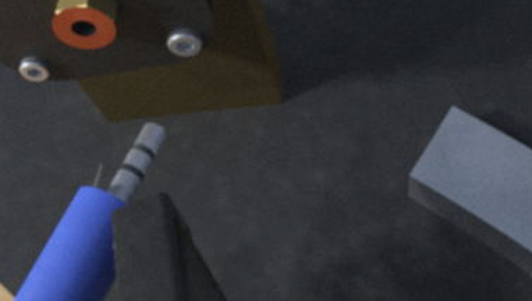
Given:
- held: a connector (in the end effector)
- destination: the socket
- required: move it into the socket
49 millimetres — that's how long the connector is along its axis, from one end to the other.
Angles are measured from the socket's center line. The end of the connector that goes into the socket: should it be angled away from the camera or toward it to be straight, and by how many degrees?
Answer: Away from the camera, 5°
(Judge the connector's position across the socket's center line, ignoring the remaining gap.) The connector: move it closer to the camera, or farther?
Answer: Closer
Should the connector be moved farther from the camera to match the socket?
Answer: No
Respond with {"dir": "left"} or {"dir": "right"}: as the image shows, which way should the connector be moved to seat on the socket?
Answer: {"dir": "left"}
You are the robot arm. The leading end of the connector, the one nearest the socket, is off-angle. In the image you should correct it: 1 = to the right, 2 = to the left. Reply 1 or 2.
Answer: 2
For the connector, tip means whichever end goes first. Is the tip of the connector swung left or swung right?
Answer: It's swung right.
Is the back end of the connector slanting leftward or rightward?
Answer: It slants leftward.
